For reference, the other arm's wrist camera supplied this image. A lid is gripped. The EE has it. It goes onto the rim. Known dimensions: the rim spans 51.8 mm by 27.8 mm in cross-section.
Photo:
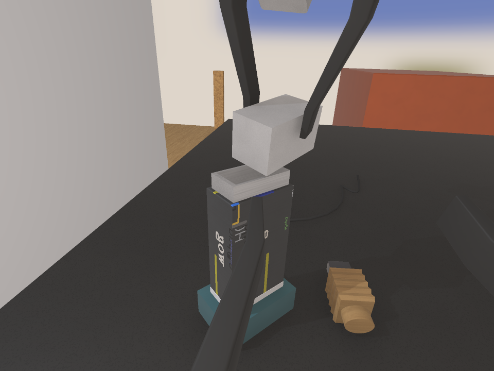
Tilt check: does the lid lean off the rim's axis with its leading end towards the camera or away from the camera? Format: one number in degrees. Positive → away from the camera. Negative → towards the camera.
+11

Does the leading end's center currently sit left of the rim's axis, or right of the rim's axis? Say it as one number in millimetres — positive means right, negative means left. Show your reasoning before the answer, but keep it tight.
Leading end at [274, 153], rim at [251, 171]
Gap along the axis ≈ 10.0 mm
Pushed straight on, it lands at [273, 165]
Its miss has a component of 21.3 px right
Scale that way ≈ 1.32 px/mm
Offset = 21.3 / 1.32 = 16.1 mm
=> +16.1

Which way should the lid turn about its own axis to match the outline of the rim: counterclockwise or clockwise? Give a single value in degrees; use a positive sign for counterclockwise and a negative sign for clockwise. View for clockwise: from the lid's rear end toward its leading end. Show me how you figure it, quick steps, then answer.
Across its leading end, its midline runs from [258, 145] to [291, 161]
Matched to the rim, that would run from [260, 144] to [289, 162]
So it's rolled about 9° counterclockwise
=> -9

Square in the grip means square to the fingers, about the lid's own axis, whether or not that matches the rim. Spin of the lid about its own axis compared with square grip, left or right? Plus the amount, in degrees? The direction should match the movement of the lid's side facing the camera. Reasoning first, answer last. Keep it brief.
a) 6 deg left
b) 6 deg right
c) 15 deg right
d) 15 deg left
Across its leading end, its midline runs from [258, 145] to [291, 161]
Square in the fingers, that would run from [254, 147] to [294, 159]
So it's rolled about 15° left
=> d

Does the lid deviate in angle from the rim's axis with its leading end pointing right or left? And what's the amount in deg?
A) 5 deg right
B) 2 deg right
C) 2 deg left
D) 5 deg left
C

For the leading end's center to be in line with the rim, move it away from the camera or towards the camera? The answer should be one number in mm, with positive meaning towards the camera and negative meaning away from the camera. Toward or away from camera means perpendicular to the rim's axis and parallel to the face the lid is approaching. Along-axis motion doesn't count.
+15.4
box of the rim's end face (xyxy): [211, 159, 290, 186]
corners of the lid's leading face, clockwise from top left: [231, 157], [280, 134], [313, 148], [266, 176]
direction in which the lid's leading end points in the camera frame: [-0.05, 0.80, 0.60]
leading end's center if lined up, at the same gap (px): [252, 158]
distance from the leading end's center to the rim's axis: 22.3 mm
